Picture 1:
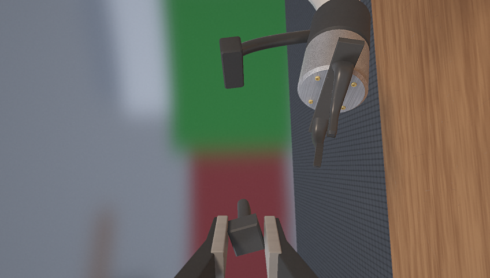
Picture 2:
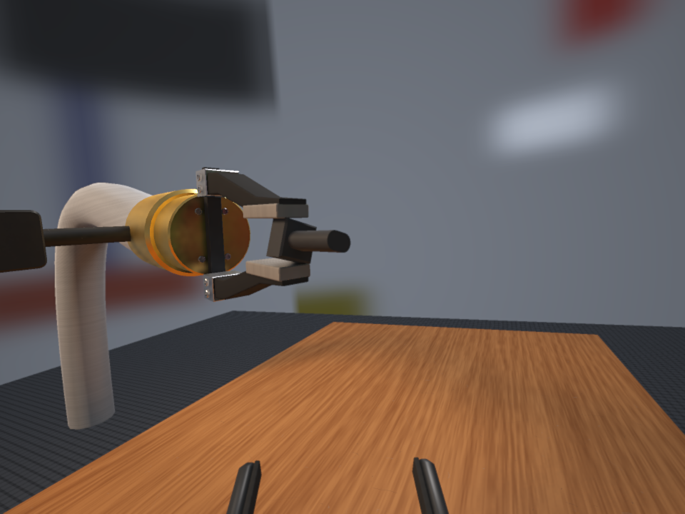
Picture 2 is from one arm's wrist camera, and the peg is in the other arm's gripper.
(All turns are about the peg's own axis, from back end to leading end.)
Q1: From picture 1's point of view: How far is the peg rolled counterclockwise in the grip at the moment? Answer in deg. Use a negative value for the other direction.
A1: 16
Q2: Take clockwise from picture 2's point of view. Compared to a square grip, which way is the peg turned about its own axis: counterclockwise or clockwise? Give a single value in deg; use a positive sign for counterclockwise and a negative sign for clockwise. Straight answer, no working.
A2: -16
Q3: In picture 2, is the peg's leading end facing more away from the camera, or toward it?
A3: toward
